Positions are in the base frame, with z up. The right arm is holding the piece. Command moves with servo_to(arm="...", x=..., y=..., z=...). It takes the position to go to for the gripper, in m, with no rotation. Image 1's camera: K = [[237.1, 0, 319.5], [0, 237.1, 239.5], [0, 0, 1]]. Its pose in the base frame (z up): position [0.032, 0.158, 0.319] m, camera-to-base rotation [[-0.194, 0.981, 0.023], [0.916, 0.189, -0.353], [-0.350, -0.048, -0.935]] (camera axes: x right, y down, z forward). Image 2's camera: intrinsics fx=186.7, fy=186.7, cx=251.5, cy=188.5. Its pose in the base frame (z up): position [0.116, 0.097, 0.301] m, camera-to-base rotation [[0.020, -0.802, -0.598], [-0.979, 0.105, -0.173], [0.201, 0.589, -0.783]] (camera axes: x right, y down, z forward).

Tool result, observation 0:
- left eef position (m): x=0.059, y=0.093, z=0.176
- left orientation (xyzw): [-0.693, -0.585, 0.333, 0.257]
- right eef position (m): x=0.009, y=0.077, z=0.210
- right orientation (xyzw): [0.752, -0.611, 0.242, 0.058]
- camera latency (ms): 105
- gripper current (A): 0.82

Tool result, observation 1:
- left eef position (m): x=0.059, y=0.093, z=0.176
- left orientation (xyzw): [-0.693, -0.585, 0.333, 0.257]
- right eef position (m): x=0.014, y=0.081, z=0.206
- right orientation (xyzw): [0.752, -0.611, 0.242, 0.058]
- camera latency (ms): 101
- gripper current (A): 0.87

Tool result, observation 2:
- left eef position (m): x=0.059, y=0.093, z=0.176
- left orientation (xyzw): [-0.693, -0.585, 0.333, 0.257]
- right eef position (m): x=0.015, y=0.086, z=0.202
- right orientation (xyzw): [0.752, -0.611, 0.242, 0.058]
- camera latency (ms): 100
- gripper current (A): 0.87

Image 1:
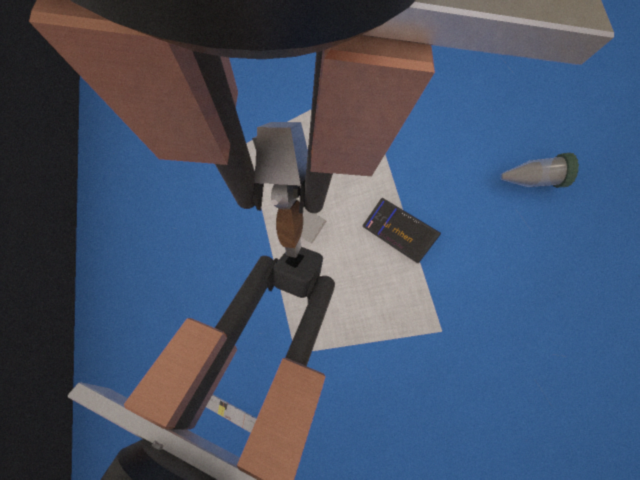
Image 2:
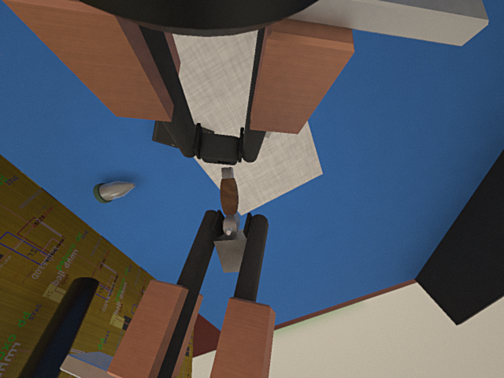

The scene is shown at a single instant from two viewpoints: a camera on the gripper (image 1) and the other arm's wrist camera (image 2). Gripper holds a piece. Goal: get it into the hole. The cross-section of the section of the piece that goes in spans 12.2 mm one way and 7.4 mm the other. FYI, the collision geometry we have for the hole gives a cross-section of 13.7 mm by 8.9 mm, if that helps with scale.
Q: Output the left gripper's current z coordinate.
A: 0.176
